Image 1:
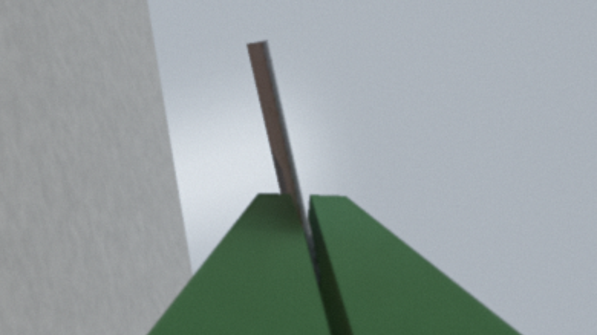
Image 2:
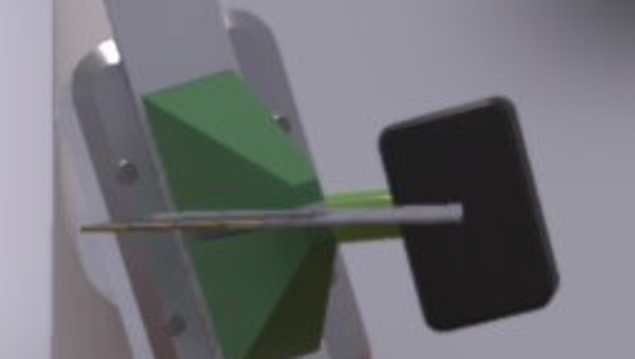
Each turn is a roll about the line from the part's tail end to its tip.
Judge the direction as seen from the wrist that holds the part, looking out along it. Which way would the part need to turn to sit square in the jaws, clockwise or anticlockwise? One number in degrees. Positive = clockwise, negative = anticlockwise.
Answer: 15
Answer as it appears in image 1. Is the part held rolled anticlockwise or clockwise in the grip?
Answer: anticlockwise
